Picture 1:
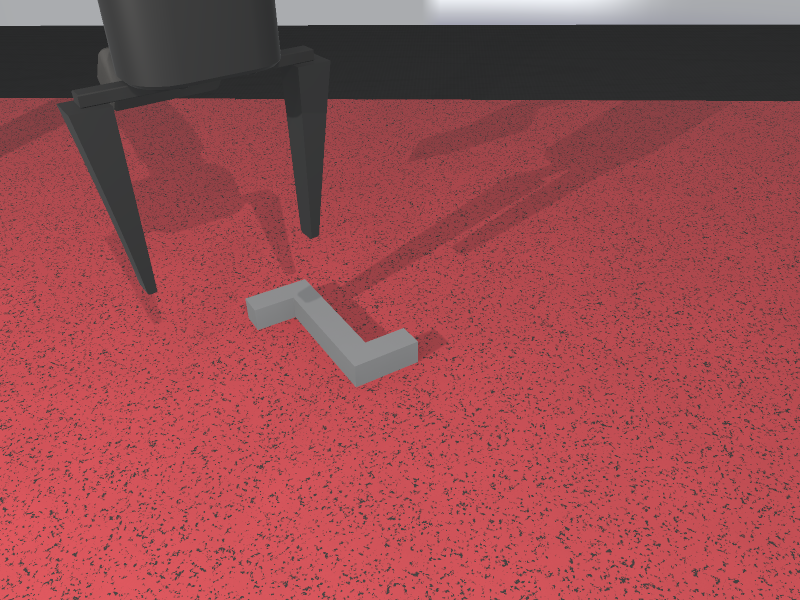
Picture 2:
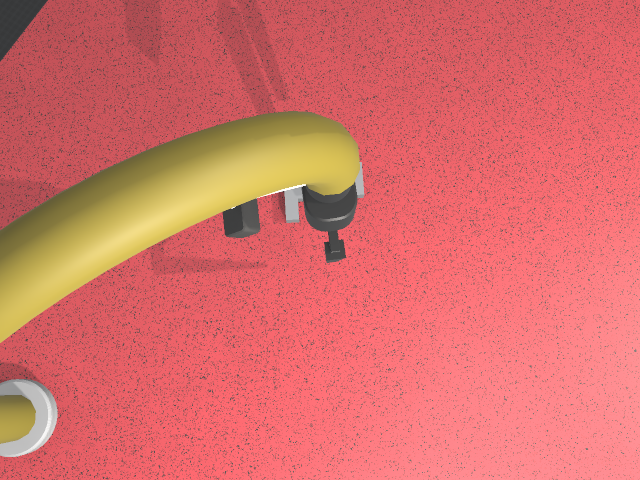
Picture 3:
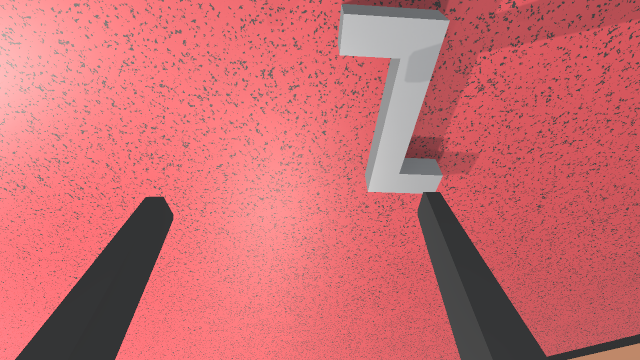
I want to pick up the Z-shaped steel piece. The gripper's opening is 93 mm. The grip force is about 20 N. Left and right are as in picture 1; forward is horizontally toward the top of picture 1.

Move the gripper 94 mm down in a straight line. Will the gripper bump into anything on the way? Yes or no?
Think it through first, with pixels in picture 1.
Path of the gripper's tip: (234, 260) to (256, 387)
Height above the table: 76 mm to -18 mm
After 61 mm, a finger hits the Z-shaped steel piece at (316, 312).
Answer: Yes
